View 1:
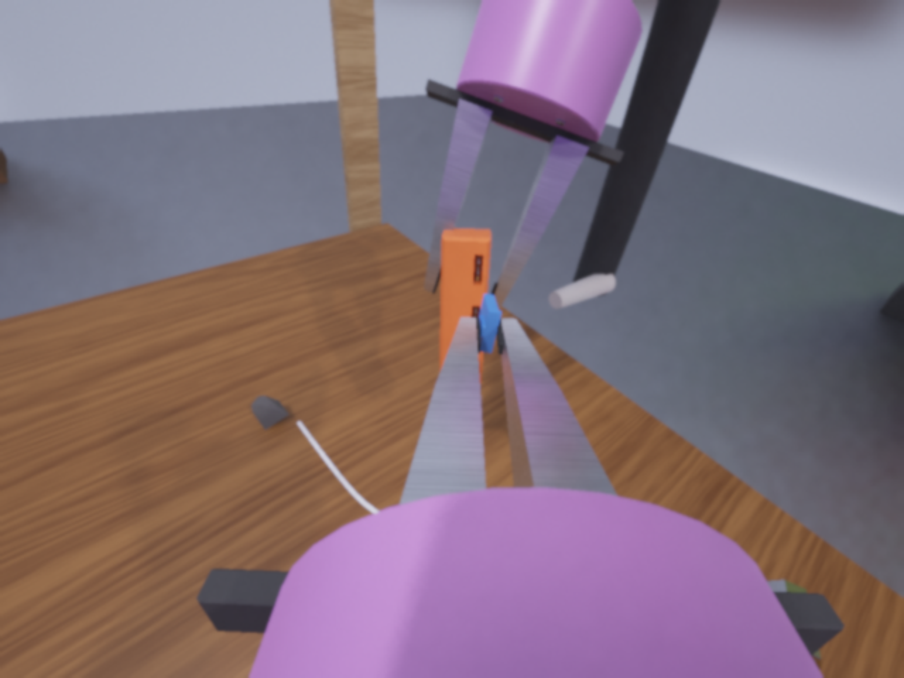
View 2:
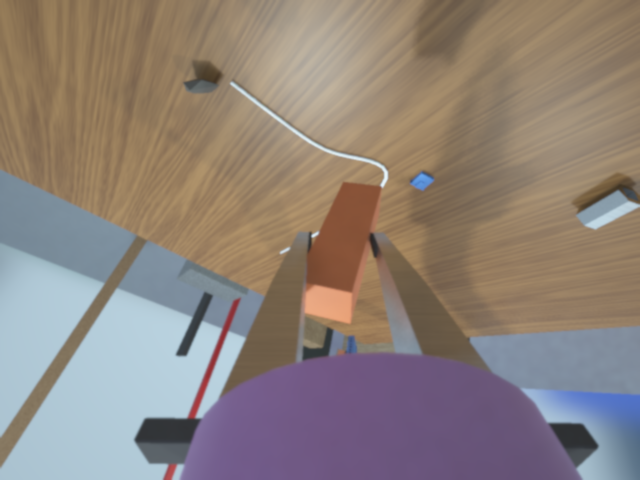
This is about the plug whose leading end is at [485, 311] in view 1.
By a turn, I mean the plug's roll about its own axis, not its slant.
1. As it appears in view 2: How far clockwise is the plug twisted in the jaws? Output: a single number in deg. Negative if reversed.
-8
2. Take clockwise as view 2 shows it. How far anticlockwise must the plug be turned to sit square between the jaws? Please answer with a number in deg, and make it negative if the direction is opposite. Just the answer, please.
-8
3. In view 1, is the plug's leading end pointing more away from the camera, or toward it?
away
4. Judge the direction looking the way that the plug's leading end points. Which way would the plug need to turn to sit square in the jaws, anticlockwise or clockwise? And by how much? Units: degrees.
anticlockwise, 8°
